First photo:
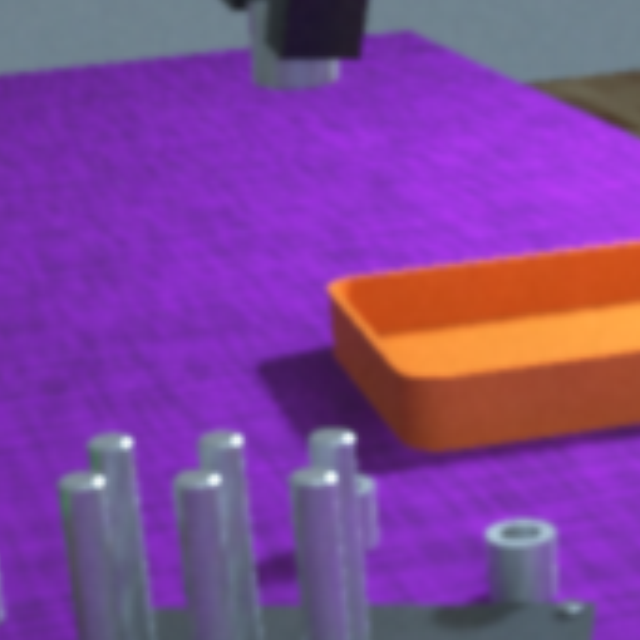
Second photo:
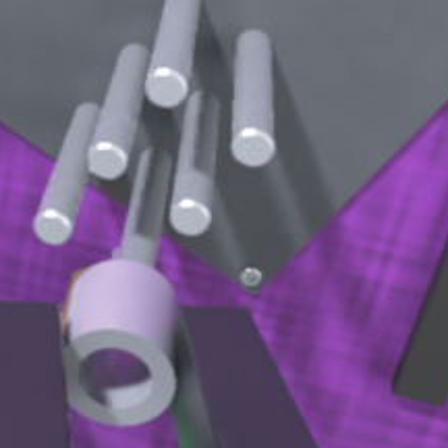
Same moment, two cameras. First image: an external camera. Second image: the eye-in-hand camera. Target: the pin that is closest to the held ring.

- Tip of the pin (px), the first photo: (330, 435)
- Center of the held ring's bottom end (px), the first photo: (295, 80)
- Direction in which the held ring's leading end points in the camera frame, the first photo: [0.03, 0.91, 0.41]
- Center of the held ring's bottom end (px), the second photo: (124, 304)
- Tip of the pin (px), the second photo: (165, 90)
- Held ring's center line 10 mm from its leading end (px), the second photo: (118, 349)
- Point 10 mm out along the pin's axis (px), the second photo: (161, 110)
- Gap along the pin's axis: 72 mm
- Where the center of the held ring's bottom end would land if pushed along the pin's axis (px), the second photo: (165, 94)
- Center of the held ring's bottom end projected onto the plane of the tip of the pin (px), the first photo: (325, 436)
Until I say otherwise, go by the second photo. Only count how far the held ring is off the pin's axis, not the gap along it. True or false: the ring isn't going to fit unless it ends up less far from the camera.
True
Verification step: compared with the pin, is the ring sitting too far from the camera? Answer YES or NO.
YES
